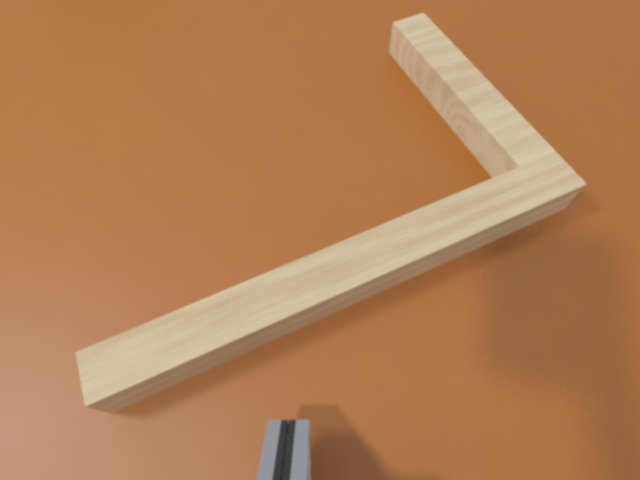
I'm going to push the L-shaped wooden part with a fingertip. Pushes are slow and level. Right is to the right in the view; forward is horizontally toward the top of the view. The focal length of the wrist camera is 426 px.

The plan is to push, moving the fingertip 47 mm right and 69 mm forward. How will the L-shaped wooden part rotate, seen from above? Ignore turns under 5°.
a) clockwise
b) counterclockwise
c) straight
c

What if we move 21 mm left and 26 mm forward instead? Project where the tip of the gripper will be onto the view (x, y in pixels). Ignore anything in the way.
[221, 351]

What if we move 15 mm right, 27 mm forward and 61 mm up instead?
[358, 246]
